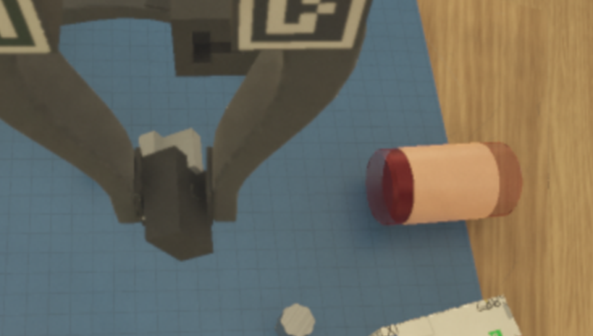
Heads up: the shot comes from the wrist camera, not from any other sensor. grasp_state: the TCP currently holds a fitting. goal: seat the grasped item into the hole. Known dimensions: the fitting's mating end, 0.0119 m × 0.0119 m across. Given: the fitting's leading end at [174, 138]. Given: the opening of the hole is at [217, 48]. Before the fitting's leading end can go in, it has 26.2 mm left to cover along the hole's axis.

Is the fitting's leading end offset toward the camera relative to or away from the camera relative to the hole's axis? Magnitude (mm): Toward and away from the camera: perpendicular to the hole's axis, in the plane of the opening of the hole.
away, 0.9 mm

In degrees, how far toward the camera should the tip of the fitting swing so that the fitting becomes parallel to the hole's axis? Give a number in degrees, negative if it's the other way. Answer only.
-2
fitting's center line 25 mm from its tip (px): [179, 236]
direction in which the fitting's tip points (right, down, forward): [-0.07, -0.89, 0.44]
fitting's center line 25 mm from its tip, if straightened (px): [171, 235]

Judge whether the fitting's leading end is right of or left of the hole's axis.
left

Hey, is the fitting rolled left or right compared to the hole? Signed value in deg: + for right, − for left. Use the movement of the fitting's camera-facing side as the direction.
-27

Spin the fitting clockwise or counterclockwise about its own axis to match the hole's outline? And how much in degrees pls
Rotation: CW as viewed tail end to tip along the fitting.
clockwise, 27°
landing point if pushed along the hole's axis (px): [175, 50]

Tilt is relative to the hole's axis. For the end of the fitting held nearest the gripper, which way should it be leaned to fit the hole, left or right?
left

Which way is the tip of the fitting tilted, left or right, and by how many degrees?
Left, 4 degrees
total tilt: 4°
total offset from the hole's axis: 10.5 mm
